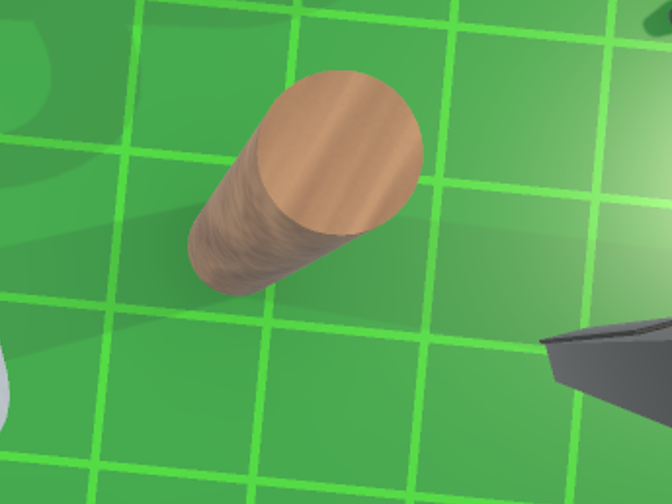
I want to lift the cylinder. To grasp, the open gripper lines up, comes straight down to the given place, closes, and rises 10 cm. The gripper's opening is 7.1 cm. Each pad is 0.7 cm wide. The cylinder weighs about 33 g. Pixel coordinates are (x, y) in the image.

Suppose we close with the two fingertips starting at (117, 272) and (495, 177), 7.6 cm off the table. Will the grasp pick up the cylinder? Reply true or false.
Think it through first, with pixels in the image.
Way in: clear.
The fingers overlap it by 3.1 cm from their tips.
Width at the pads: 2.4 cm
Once gripped, the pads press on it about 10° from head-on.
Weight: about 33 g
Center of mass: (276, 210), 0.7 cm horizontally from the middle of where it's gripped
The pads can hold that.
Answer: true
